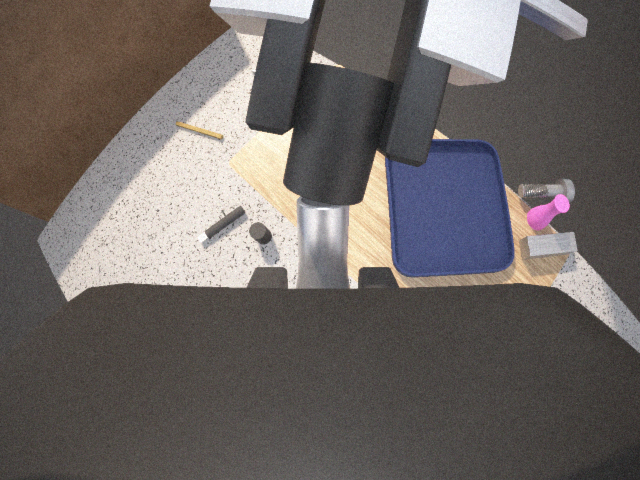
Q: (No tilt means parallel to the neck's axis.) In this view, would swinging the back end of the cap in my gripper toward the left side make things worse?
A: No
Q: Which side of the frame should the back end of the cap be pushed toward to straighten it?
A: Left
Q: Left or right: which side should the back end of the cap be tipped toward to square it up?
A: Left
